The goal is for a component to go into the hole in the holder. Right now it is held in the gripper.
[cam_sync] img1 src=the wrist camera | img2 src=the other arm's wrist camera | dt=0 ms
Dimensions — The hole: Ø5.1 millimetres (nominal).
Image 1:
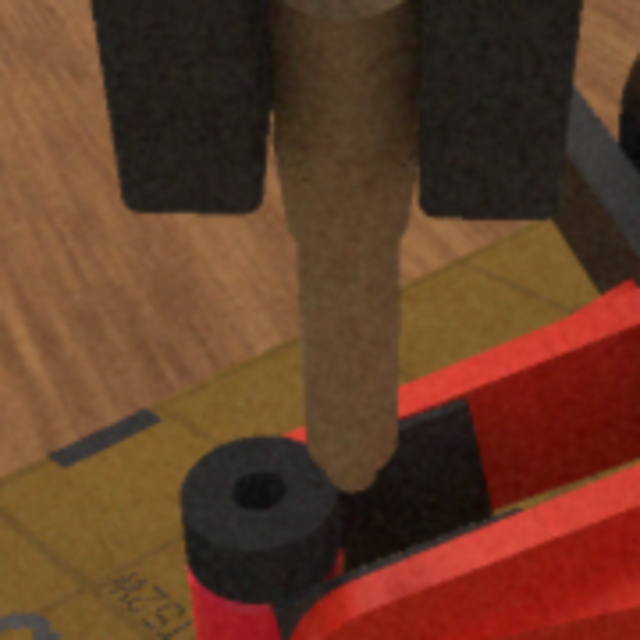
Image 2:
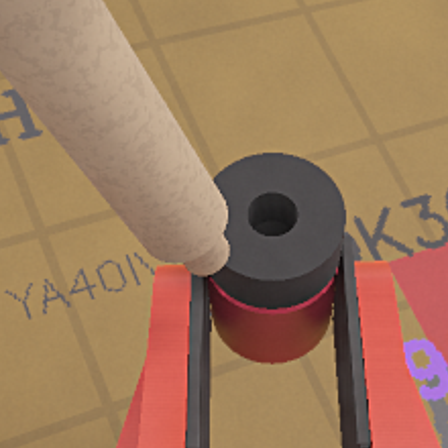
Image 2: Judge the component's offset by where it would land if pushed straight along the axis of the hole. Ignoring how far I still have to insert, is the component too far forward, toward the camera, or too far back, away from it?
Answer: It's too far forward.
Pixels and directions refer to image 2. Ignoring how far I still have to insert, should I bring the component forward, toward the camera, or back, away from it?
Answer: I should bring it back.
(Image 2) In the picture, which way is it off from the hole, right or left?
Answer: left
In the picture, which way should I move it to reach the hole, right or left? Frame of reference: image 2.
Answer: right
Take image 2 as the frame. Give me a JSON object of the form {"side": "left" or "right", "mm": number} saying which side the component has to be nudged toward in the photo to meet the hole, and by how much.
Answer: {"side": "right", "mm": 6.4}
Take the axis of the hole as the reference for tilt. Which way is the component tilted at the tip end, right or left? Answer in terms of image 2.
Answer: Right
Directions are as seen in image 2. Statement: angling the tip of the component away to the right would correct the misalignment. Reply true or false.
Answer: false
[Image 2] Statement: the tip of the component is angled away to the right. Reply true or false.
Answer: true
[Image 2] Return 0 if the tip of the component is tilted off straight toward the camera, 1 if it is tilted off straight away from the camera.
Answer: 0
